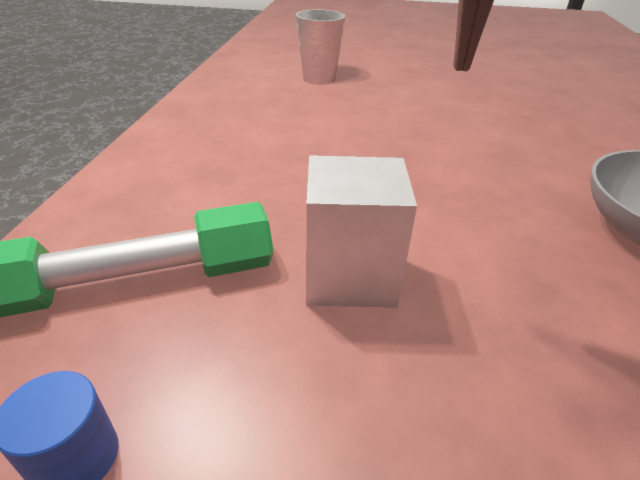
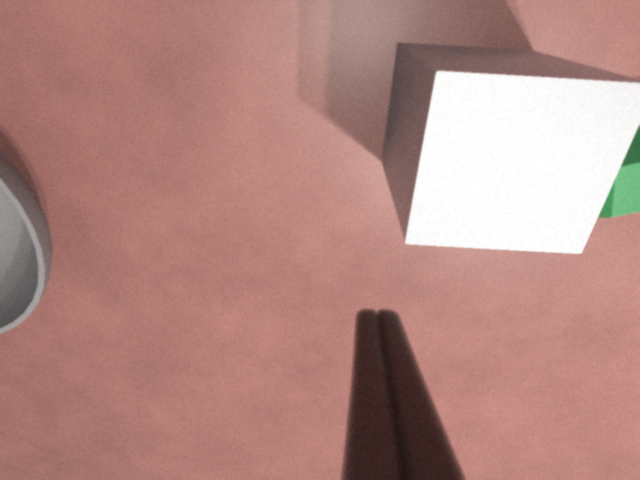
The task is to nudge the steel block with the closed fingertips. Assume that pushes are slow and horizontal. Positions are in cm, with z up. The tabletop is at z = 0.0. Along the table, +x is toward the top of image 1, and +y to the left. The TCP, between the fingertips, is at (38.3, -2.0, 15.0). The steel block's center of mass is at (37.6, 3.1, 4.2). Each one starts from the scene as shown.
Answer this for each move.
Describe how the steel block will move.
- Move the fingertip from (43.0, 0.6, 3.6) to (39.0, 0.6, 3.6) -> It slides, and turns clockwise by about 20° (seen from above).
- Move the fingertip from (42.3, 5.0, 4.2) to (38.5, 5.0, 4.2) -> It slides, and turns counterclockwise by about 20° (seen from above).
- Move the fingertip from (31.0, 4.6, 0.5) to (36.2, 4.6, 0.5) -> It slides, and turns clockwise by about 10° (seen from above).
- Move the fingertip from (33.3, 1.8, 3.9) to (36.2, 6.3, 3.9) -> It slides, and turns clockwise by about 25° (seen from above).
